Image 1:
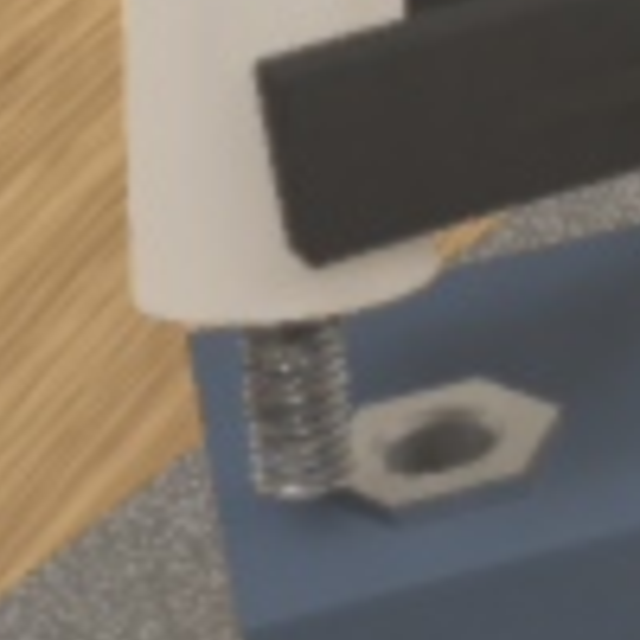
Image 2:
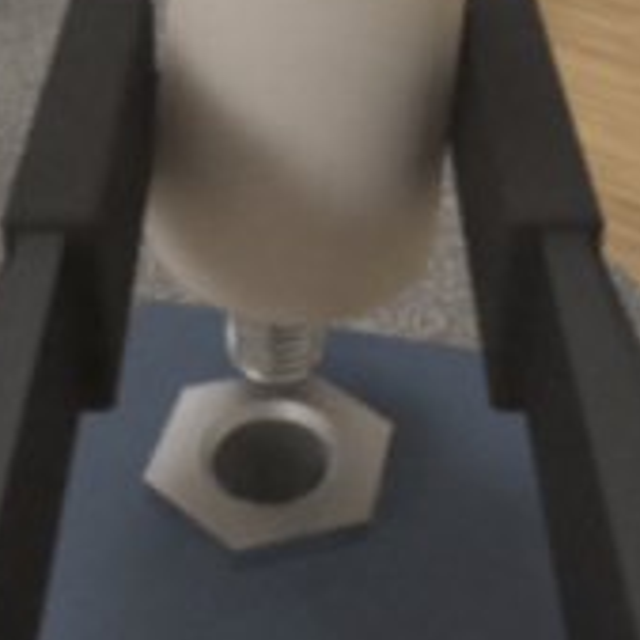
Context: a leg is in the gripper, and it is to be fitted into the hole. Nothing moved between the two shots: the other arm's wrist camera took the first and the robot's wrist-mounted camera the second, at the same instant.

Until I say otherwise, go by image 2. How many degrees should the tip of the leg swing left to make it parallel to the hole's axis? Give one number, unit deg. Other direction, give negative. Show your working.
Tip at (273, 347)
30 mm back along its center line: (300, 129)
If it were straight, that would be at (270, 98)
The difference has a component of 29.0 px right
At about 10.82 px/mm, that's 29.0 / 10.82 = 2.7 mm
Its tail end leans asin(2.7 / 30) = 5° that way, so its tip points left
=> -5
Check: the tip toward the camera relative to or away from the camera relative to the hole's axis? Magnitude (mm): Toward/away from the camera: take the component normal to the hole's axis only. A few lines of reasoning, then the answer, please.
Image 2: tip at (273, 347), hole at (271, 450)
Image 1: tip at (305, 479), hole at (436, 439)
Let g be the gap along the axis, d the offset away from image 2's camera, and s the offset to the right in image 2
s ≈ 0.4 mm
In image 2 it looks 10.2 mm out along the axis: 0.71 g + 0.7 d = 10.2
In image 1 it looks -1.0 mm out along the axis: 0.89 g - 0.15 d + 0.43 s = -1.0
Solving: g = 1.0 mm, d = 13.6 mm
=> Away, 13.6 mm
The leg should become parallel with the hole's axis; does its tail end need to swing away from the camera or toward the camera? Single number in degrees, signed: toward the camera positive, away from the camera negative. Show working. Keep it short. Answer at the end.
If it were straight, the leg would be seen about 49° from end-on
It's seen about 40° from end-on
Its tail end leans 49 - 40 = 9° toward the camera, so its tip points away from the camera
=> -9
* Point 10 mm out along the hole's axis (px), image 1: (417, 347)
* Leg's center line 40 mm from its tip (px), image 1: (266, 61)
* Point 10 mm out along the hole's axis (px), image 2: (269, 369)
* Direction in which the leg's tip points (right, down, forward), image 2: [-0.09, 0.80, 0.59]
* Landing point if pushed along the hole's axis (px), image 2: (273, 354)
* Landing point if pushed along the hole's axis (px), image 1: (307, 488)
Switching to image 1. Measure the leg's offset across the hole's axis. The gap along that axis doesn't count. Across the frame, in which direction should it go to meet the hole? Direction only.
right
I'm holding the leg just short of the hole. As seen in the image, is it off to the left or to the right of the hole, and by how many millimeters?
To the left, 13.1 mm
